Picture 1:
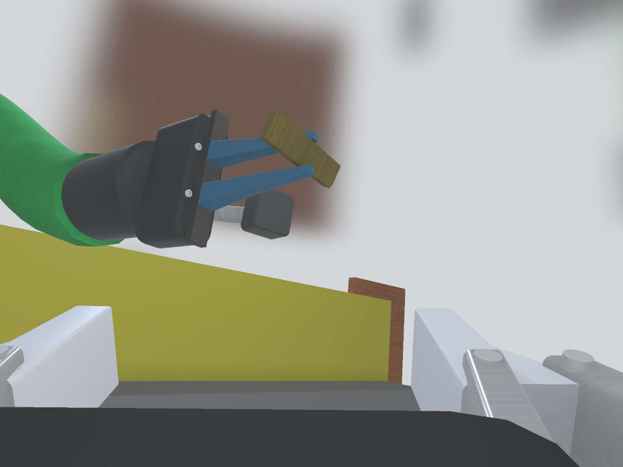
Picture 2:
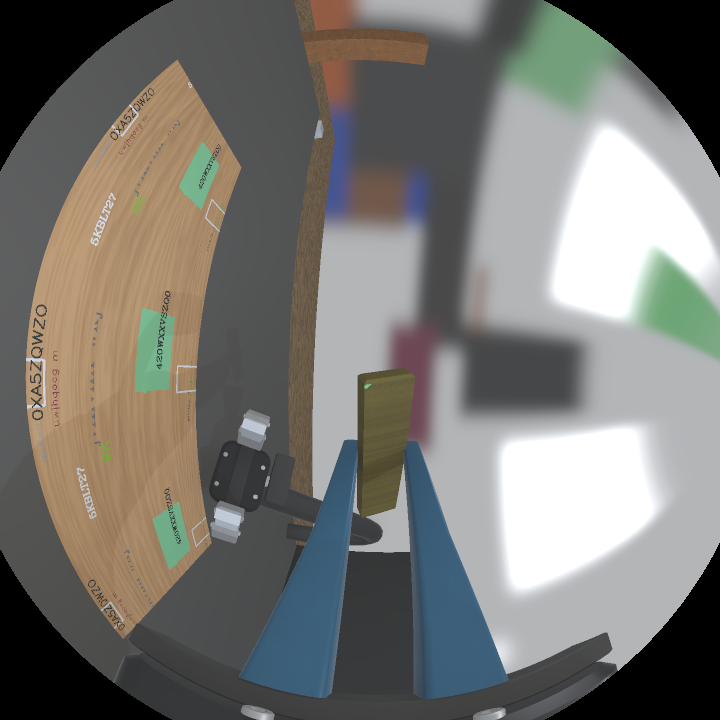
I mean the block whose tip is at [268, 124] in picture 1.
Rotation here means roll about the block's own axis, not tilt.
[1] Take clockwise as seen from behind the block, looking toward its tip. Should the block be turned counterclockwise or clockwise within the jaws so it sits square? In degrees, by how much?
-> clockwise, 22°

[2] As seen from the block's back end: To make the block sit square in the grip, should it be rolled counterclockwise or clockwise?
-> clockwise

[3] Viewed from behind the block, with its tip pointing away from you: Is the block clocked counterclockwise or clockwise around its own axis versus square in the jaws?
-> counterclockwise
